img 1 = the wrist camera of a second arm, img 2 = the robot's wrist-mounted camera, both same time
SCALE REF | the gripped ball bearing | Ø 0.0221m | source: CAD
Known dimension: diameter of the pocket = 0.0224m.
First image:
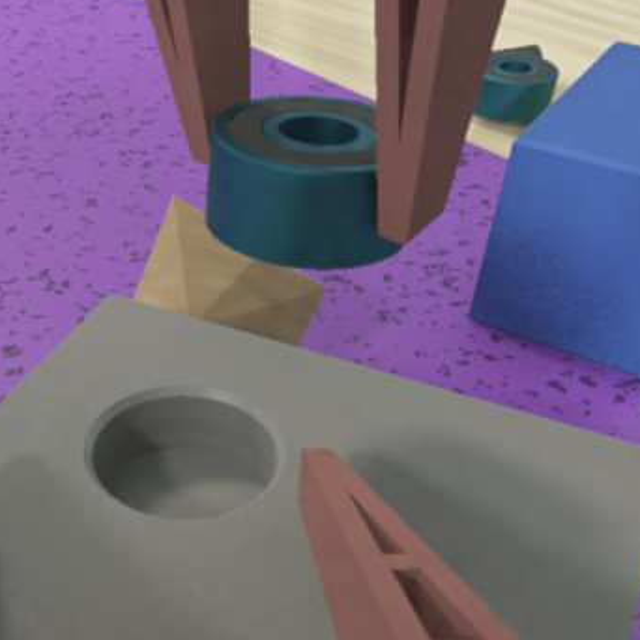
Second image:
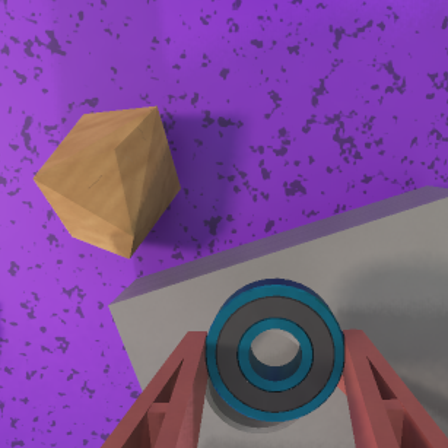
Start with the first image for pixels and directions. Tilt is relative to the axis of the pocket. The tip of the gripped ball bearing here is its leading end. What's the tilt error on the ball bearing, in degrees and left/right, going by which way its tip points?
2° left
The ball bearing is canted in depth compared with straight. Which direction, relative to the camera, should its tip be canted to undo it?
Away from the camera
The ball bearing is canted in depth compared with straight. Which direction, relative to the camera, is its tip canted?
Toward the camera
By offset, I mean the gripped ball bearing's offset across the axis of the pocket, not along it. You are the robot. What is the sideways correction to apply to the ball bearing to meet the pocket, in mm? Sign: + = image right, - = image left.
-11.9 mm
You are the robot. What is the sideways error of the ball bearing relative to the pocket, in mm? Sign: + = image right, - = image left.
+11.9 mm
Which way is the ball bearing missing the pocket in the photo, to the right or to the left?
It's missing it to the right.
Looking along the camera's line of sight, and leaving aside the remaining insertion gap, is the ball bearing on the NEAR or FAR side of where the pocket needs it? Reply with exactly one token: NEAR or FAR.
FAR
